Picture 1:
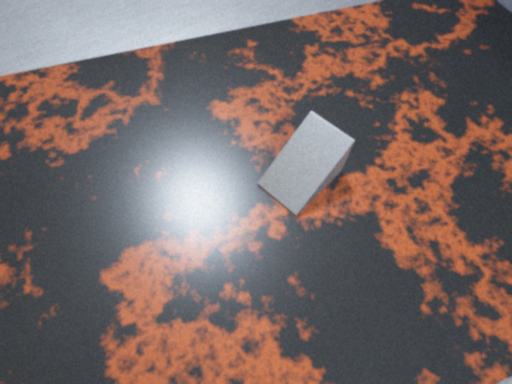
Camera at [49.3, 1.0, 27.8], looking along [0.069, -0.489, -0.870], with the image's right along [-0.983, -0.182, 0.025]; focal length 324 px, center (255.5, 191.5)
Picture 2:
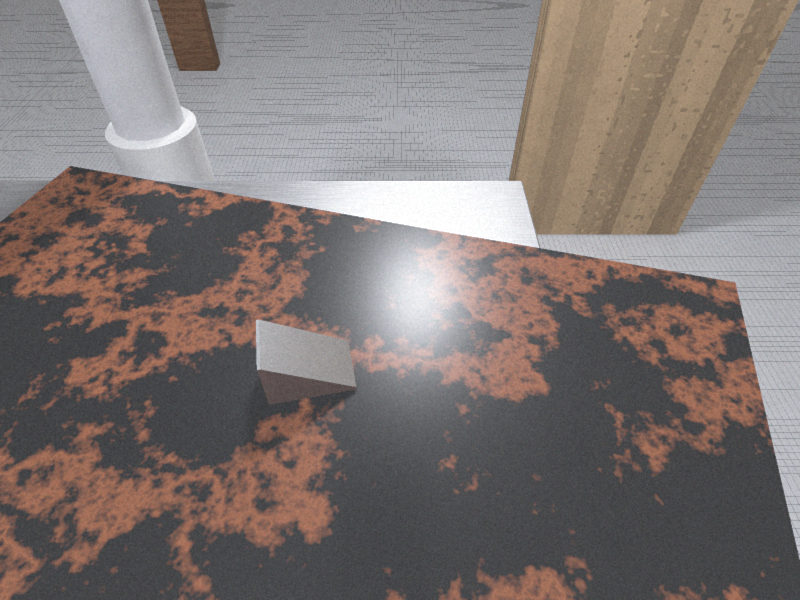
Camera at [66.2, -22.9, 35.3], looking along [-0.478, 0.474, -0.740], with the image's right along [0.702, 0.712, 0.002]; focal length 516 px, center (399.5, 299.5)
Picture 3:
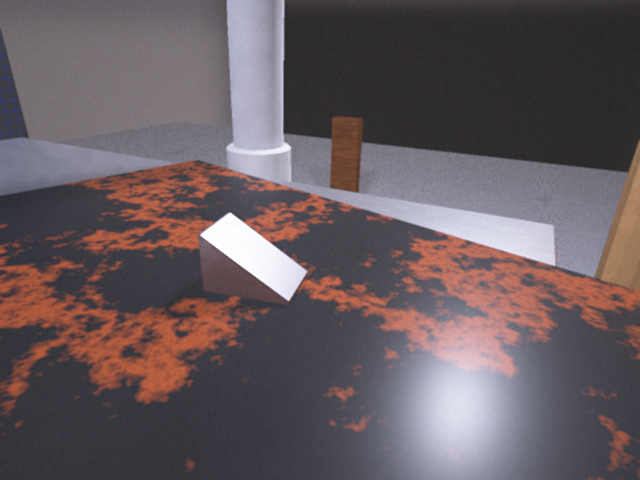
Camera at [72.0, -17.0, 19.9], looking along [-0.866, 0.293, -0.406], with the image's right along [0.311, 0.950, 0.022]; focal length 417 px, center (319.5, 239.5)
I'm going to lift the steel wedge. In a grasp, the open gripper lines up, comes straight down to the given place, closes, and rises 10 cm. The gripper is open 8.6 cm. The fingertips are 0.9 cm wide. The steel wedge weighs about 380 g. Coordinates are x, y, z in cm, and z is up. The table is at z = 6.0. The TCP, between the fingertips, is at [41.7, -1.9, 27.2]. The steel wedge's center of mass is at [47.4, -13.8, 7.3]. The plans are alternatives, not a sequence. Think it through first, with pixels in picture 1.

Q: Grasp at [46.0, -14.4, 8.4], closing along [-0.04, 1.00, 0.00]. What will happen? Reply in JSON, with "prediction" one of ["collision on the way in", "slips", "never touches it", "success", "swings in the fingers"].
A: Open fingertips: [328, 201] and [332, 108]
Their height above the table: 2.4 cm
Way in: clear.
The fingers overlap it by 1.5 cm from their tips.
They meet a corner or a slope.
That's too steep for friction to hold.
Answer: {"prediction": "slips"}

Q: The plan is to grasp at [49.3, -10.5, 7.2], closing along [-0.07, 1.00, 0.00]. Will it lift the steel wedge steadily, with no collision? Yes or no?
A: Open fingertips: [272, 252] and [282, 148]
Their height above the table: 1.2 cm
Way in: a finger hits the steel wedge at [291, 137].
Answer: No

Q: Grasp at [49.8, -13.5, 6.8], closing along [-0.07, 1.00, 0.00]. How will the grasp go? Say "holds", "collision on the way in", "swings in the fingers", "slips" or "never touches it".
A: Open fingertips: [271, 213] and [280, 122]
Their height above the table: 0.8 cm
Way in: clear.
The fingers overlap it by 1.3 cm from their tips.
They meet a corner or a slope.
That's too steep for friction to hold.
Answer: slips

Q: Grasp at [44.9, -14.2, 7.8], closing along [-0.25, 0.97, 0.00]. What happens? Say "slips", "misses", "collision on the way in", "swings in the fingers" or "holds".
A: Open fingertips: [332, 117] and [356, 211]
Their height above the table: 1.8 cm
Way in: clear.
The fingers overlap it by 2.1 cm from their tips.
They meet a corner or a slope.
That's too steep for friction to hold.
Answer: slips

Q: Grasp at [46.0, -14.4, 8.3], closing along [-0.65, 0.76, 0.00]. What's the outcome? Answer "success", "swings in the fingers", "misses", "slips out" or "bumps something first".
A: Open fingertips: [298, 114] and [367, 195]
Their height above the table: 2.3 cm
Way in: clear.
The fingers overlap it by 1.6 cm from their tips.
Width at the pads: 4.0 cm
Once gripped, the pads press on it about 5° from head-on.
Weight: about 380 g
Center of mass: [309, 162], 1.6 cm horizontally from the middle of where it's gripped
The pads can hold that.
Answer: success
